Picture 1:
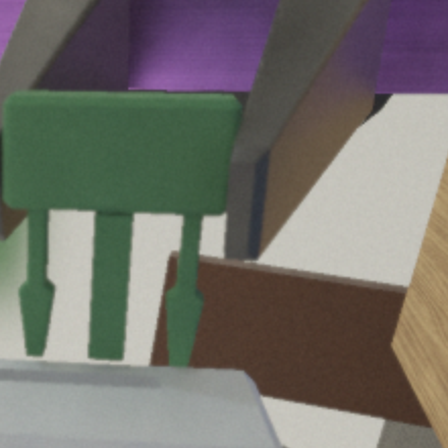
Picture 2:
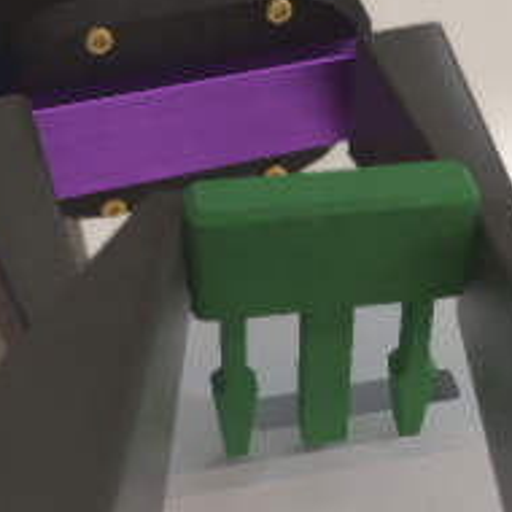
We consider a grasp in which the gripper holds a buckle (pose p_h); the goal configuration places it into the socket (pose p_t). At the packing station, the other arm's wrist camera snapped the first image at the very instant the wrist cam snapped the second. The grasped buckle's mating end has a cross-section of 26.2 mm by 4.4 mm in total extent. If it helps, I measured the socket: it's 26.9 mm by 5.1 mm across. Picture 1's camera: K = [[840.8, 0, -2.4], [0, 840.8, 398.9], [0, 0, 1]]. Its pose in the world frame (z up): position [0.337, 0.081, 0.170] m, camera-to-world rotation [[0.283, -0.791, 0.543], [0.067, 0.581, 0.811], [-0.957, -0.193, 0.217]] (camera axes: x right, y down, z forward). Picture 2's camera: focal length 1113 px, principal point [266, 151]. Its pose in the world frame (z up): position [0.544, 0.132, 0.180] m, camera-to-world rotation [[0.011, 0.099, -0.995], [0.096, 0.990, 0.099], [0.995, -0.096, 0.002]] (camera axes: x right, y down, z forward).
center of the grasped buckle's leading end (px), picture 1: [106, 356]
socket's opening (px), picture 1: [64, 377]
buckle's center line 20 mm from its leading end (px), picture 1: [114, 222]
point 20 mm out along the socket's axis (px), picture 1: [69, 238]
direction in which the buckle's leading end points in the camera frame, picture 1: [0.00, 0.90, 0.44]
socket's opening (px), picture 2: [354, 398]
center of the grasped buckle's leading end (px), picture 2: [321, 432]
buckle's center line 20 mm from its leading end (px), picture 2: [326, 307]
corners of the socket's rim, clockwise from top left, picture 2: [246, 399], [449, 367], [462, 397], [254, 432]
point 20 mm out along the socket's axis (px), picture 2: [366, 285]
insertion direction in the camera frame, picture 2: [-0.02, 0.79, 0.61]
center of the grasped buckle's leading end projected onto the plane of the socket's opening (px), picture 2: [320, 441]
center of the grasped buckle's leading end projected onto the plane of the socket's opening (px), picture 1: [105, 366]
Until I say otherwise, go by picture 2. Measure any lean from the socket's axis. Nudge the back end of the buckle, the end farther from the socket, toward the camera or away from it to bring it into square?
Toward the camera
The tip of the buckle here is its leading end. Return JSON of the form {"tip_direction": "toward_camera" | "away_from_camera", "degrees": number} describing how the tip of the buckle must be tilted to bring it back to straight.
{"tip_direction": "away_from_camera", "degrees": 4.1}
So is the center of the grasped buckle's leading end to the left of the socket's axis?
yes
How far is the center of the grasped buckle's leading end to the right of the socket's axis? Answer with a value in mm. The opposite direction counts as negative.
-4
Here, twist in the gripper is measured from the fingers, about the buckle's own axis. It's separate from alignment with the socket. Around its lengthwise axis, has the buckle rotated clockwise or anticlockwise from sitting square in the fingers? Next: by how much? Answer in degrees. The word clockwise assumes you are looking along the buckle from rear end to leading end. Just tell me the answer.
9.8 deg anticlockwise
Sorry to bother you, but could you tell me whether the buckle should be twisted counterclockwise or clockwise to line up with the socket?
Counterclockwise
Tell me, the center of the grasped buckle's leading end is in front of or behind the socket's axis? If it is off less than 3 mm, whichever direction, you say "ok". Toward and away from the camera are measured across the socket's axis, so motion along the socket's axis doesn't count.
in front
